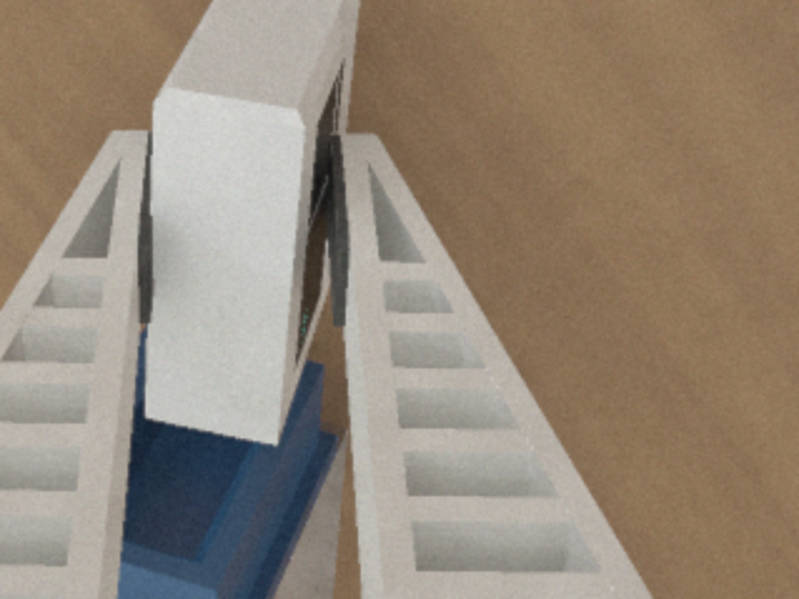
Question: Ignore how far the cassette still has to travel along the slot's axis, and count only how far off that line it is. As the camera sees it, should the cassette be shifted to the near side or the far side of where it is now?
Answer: the near side
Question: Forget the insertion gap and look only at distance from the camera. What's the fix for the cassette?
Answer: Move it toward the camera.
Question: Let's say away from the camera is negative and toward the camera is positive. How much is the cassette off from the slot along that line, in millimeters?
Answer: -2 mm
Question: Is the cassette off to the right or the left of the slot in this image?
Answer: The right
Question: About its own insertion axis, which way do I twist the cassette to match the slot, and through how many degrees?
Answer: Clockwise, through 6 degrees.
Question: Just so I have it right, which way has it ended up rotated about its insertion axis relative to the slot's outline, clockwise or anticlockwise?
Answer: Anticlockwise
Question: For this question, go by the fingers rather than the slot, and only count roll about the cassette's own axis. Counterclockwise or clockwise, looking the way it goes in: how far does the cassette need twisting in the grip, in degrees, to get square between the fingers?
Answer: counterclockwise, 13 degrees
